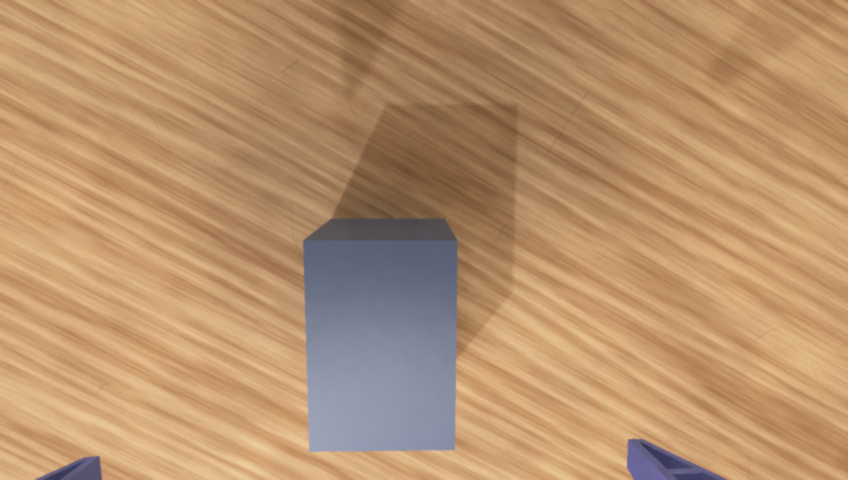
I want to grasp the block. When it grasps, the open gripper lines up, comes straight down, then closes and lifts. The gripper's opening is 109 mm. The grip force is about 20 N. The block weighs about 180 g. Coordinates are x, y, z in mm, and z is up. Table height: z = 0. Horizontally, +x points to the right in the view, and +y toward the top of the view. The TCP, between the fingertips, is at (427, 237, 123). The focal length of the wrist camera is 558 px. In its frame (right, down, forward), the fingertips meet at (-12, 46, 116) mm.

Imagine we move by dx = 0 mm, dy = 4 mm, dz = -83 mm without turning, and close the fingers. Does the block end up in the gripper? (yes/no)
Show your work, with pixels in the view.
Open fingertips: (228, 329) and (537, 321)
Their height above the table: 40 mm
Way in: clear.
The fingers overlap it by 23 mm from their tips.
Width at the pads: 46 mm
Once gripped, the pads press on it head-on.
Weight: about 180 g
Center of mass: (385, 319), 2 mm horizontally from the middle of where it's gripped
The pads can hold that.
Answer: yes

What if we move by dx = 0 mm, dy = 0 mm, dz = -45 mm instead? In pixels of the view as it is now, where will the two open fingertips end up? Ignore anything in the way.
(186, 384) and (567, 372)

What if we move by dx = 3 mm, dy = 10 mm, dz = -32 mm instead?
(177, 368) and (595, 356)

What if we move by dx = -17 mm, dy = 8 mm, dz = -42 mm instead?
(120, 360) and (511, 349)

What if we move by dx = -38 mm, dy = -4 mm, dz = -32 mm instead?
(21, 418) and (438, 405)

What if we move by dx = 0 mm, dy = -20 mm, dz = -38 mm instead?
(181, 460) and (571, 448)
